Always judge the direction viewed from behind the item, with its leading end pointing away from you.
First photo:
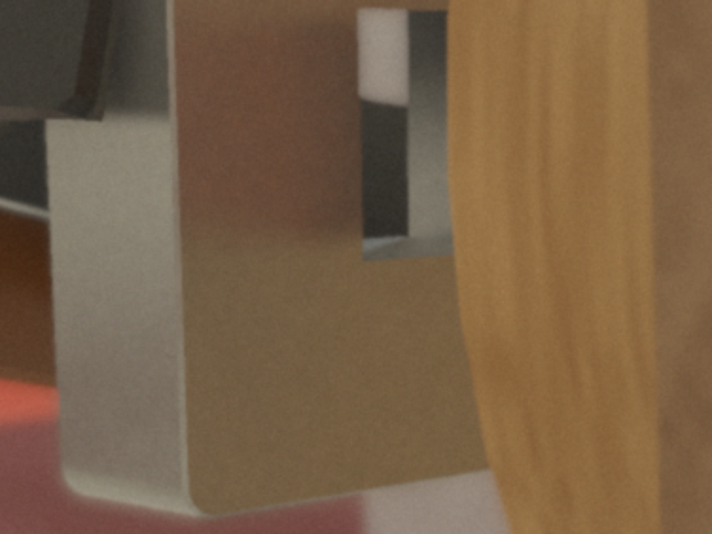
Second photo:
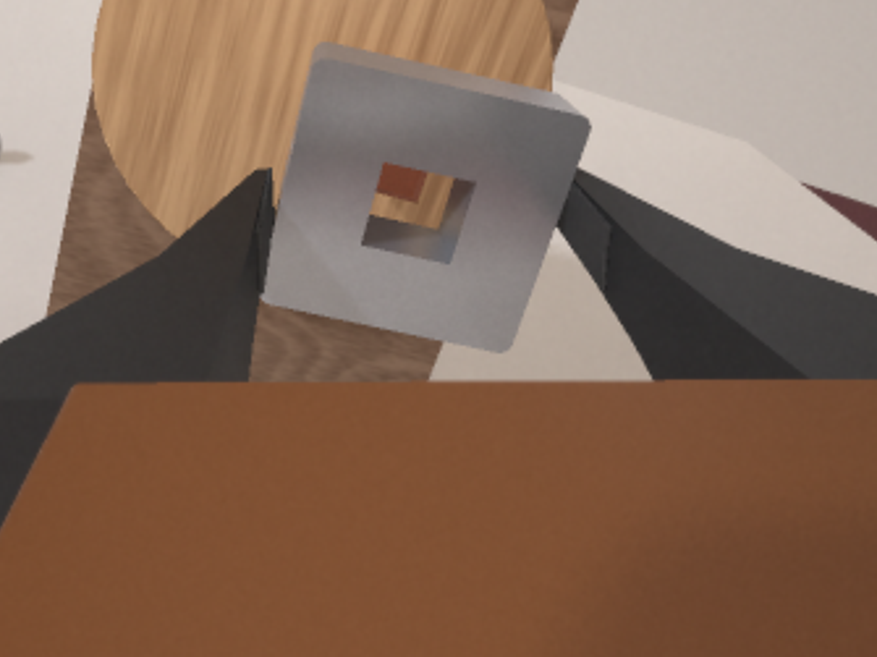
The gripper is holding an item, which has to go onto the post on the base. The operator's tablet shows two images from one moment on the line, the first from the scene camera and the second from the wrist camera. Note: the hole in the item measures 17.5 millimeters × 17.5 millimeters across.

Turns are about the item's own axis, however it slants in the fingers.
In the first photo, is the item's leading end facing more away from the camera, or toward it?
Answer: toward

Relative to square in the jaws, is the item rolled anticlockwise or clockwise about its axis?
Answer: clockwise
